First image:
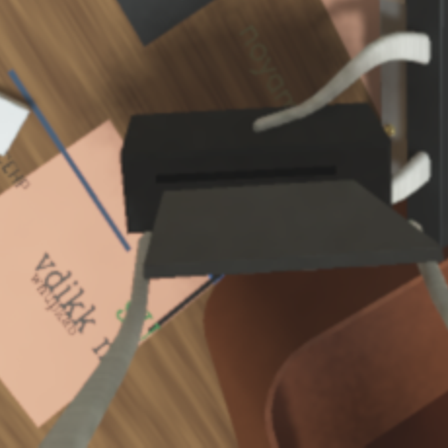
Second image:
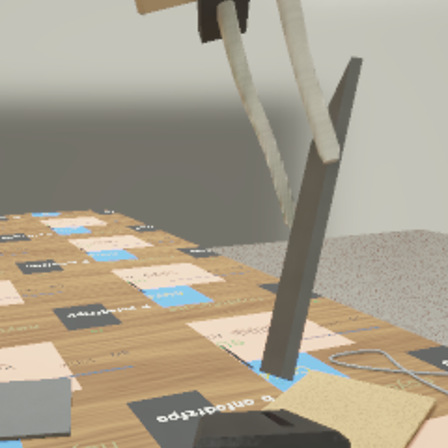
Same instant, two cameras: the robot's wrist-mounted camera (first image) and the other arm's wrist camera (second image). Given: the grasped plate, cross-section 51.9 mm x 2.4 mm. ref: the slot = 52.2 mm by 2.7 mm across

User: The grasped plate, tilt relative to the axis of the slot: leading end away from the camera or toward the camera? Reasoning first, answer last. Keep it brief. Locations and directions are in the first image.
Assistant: If it were straight, the grasped plate would be seen about 29° from end-on
It's seen about 12° from end-on
Its back end leans 29 - 12 = 17° toward the camera, so its leading end points away from the camera
Final answer: Away

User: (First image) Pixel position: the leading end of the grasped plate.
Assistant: (258,189)

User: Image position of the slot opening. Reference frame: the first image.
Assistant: (246,174)

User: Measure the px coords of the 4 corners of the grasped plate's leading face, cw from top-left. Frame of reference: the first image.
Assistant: (163,191), (353,179), (353,188), (164,200)

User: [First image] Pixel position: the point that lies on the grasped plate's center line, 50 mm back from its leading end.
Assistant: (281,238)

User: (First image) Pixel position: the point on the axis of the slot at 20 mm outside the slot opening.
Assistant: (250,211)

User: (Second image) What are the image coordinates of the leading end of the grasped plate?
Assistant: (273,375)

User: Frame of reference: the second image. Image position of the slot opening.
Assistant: (274,417)

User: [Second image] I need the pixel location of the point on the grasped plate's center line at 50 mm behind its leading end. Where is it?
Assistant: (318,169)

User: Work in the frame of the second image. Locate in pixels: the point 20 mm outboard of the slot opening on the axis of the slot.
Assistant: (266,329)

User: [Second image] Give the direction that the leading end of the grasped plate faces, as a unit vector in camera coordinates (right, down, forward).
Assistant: [-0.25, 0.96, -0.16]

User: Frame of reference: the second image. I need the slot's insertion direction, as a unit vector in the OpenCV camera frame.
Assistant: [0.06, 0.97, -0.22]

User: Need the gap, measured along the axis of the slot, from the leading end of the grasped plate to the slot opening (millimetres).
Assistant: 9.4 mm

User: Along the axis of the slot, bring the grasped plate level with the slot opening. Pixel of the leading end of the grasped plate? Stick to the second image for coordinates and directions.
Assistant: (276,418)

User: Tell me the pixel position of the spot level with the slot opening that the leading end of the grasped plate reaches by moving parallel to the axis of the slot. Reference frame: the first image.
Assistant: (256,173)
